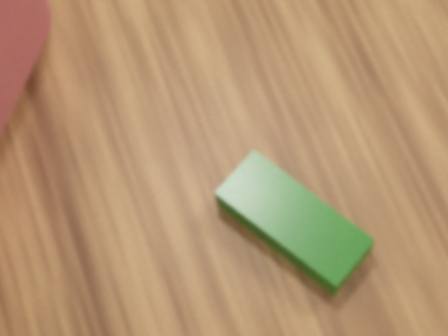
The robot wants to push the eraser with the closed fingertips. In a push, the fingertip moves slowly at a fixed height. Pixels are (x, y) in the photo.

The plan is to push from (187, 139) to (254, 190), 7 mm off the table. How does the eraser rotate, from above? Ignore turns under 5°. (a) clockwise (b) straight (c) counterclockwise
b
